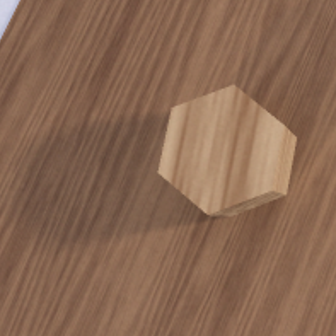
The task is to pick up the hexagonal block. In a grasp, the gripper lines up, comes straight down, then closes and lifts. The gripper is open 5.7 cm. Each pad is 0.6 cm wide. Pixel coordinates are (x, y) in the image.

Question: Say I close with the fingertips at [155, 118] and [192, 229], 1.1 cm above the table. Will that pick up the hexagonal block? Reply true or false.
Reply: false
